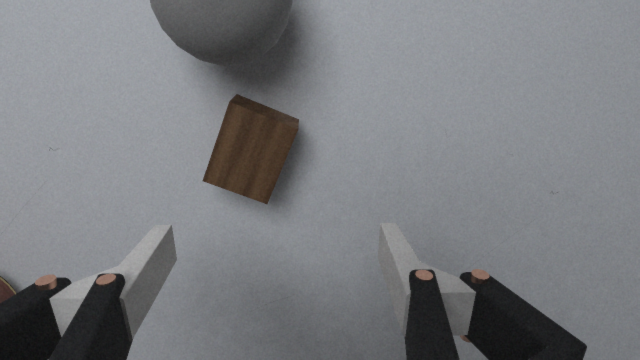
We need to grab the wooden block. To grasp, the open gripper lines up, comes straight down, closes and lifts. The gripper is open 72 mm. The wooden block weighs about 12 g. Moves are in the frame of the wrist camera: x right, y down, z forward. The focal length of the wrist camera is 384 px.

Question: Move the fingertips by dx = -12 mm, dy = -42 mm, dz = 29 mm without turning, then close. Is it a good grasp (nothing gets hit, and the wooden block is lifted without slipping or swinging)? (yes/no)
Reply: yes

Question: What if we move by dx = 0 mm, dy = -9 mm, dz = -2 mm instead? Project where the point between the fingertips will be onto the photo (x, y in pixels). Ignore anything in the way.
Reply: (277, 216)
